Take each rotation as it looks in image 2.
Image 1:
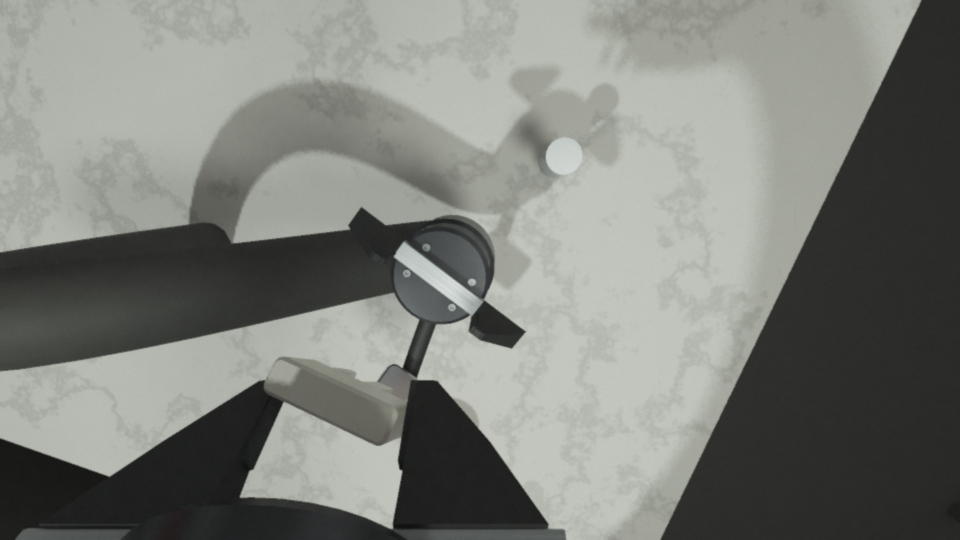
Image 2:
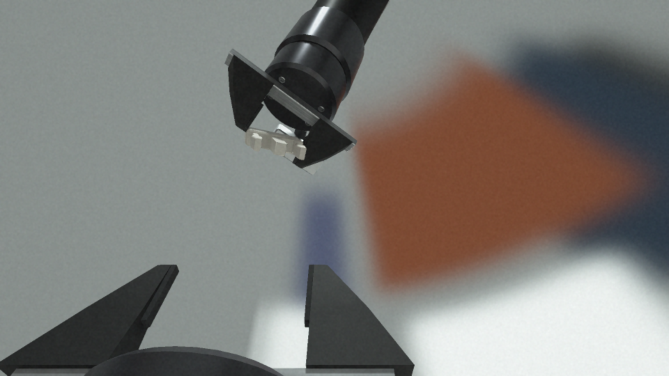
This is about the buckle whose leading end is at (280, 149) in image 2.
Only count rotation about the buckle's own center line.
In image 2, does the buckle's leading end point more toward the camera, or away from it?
Toward
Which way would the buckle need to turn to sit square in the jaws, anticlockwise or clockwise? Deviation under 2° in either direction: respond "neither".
Clockwise
